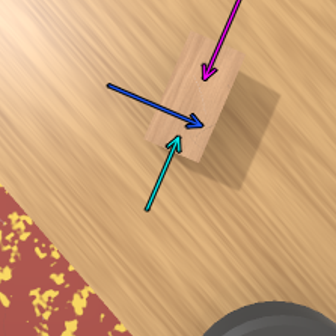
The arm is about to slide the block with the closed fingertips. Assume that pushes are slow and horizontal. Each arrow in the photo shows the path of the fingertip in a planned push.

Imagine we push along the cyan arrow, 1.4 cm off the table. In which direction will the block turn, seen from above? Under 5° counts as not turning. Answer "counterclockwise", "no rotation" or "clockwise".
no rotation
